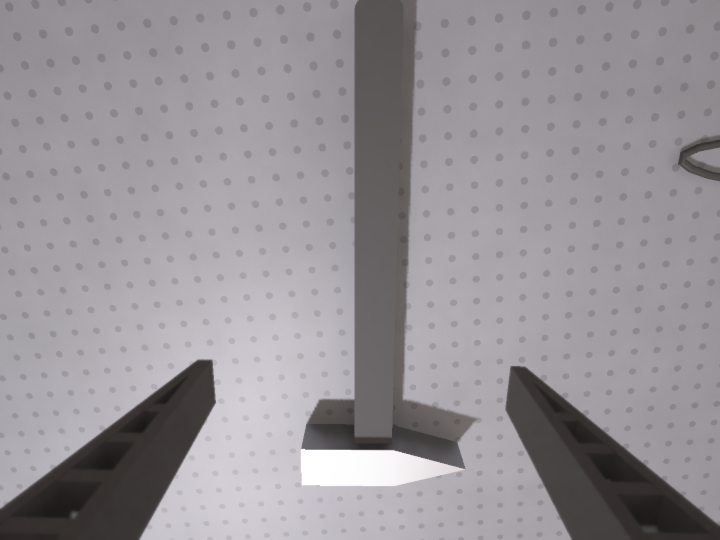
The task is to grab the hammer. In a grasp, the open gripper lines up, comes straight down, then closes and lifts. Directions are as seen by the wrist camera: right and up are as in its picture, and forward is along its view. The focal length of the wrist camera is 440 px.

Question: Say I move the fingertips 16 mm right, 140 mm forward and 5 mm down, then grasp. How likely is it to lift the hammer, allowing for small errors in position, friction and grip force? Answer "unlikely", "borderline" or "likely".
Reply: borderline

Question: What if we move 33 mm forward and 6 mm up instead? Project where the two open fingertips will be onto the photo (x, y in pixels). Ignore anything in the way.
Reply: (248, 335) and (472, 340)

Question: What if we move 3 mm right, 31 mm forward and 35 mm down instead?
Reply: (257, 466) and (484, 472)
